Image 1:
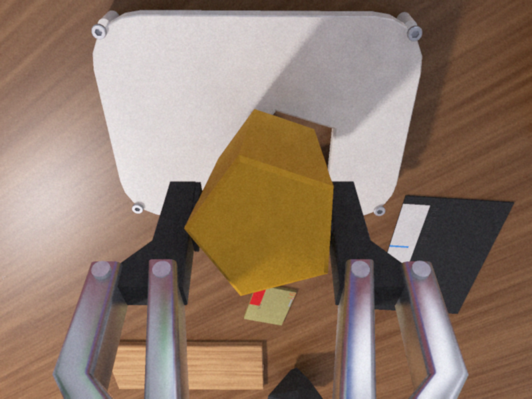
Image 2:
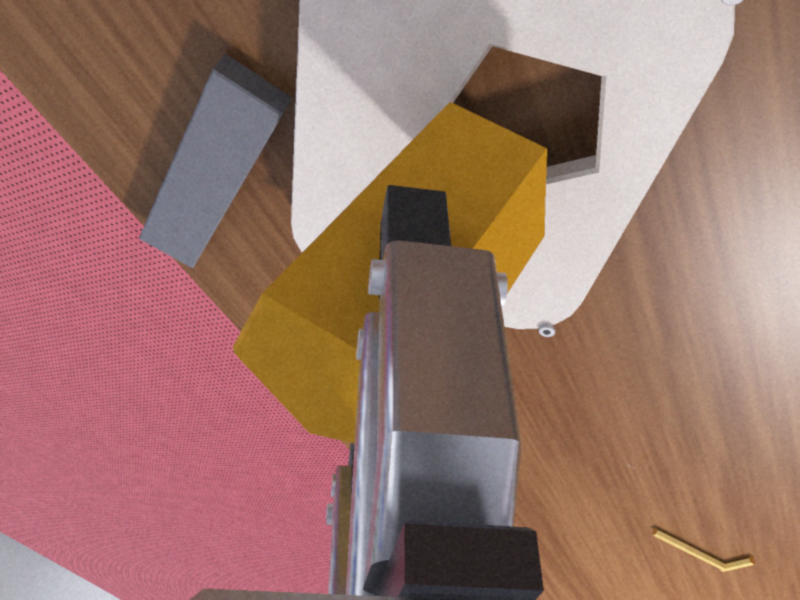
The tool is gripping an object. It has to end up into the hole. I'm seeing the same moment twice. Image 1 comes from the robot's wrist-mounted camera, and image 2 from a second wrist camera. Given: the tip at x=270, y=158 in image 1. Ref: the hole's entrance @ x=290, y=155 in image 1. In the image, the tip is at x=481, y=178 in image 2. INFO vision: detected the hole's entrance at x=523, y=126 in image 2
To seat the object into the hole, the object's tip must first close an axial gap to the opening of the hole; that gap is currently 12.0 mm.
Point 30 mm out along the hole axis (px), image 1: x=293, y=199
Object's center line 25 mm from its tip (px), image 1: x=268, y=177
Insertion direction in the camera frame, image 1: [0.01, -0.61, 0.79]
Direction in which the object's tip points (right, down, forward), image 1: [0.03, -0.35, 0.94]
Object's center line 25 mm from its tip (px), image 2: x=431, y=240
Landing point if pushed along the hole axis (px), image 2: x=489, y=147
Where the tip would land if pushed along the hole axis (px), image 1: x=270, y=142

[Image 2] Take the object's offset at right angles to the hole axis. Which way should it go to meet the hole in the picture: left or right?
Right

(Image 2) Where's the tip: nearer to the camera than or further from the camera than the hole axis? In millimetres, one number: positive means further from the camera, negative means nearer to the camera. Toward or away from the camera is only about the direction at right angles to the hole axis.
+7.8

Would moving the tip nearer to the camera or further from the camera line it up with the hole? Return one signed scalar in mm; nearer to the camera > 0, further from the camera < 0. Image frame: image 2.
+7.8

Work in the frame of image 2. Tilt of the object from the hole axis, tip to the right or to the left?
Right

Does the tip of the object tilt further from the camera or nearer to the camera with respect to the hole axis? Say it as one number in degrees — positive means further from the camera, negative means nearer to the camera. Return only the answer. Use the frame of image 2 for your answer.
+1
